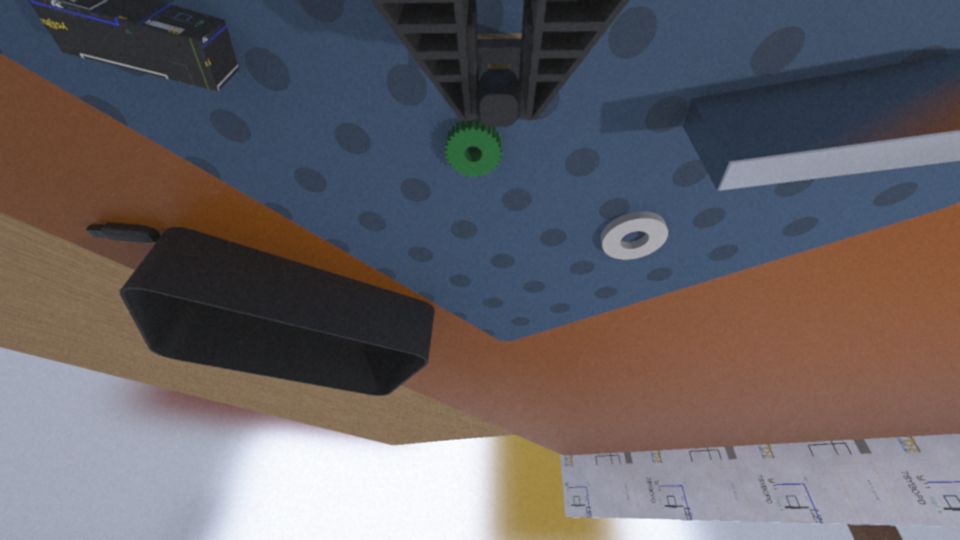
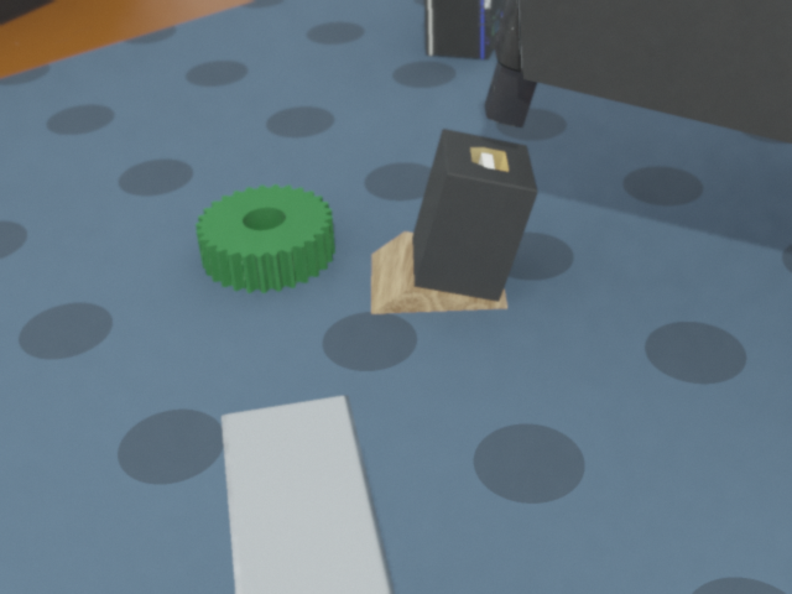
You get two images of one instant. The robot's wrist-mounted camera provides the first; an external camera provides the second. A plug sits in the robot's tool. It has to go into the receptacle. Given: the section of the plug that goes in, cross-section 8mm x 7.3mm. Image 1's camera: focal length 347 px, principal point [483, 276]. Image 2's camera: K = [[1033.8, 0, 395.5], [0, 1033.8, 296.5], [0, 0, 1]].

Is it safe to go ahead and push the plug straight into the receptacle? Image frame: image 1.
Yes. It's lined up and straight, so push it straight in.
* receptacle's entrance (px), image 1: [498, 75]
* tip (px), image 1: [498, 80]
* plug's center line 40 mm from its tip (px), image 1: [498, 108]
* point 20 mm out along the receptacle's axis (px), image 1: [498, 85]
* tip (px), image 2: [502, 115]
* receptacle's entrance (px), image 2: [489, 158]
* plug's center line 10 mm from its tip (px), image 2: [517, 69]
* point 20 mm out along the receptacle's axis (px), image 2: [517, 68]
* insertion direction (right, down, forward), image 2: [-0.22, 0.79, 0.57]
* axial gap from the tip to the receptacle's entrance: 9.7 mm
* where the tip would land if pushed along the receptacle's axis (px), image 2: [489, 158]
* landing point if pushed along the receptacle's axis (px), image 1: [498, 75]
